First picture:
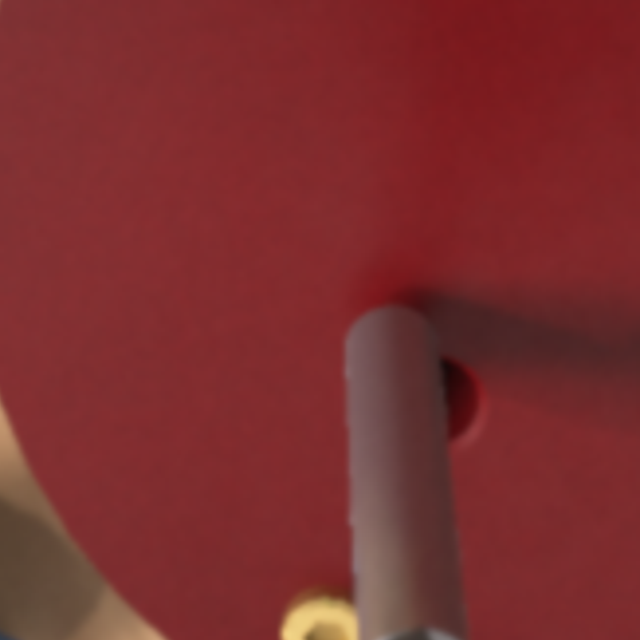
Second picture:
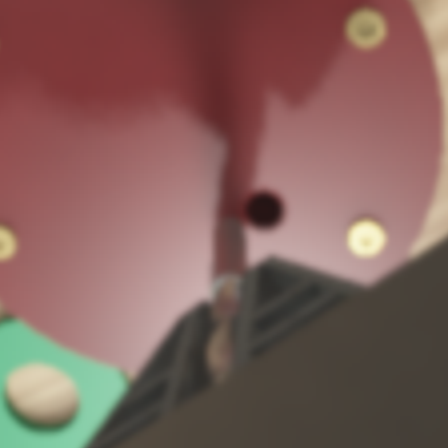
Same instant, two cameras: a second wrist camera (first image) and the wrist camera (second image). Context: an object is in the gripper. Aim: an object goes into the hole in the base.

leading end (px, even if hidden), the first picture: [391, 340]
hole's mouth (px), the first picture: [428, 406]
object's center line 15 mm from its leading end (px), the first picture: [404, 517]
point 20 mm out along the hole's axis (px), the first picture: [432, 632]
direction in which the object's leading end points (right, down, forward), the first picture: [-0.07, -0.34, 0.94]
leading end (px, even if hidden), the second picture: [229, 234]
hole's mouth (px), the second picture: [263, 210]
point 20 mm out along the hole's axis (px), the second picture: [259, 262]
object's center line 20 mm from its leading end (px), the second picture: [230, 279]
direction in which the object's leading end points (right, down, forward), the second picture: [0.03, -0.34, 0.94]
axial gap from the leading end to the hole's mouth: 2.0 mm
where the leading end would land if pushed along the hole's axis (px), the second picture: [230, 229]
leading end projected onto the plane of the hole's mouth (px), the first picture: [391, 322]
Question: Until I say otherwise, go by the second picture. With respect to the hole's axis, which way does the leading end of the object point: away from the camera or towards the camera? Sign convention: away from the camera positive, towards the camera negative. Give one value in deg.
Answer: +4
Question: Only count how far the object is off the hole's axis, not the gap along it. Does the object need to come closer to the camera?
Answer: Yes.
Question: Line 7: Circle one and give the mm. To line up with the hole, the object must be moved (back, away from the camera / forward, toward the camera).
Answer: Forward, toward the camera, 3.6 mm
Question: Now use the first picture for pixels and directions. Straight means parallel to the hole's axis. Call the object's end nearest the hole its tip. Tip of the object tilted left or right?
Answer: Left
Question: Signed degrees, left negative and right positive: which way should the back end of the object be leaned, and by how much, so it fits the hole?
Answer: -3°
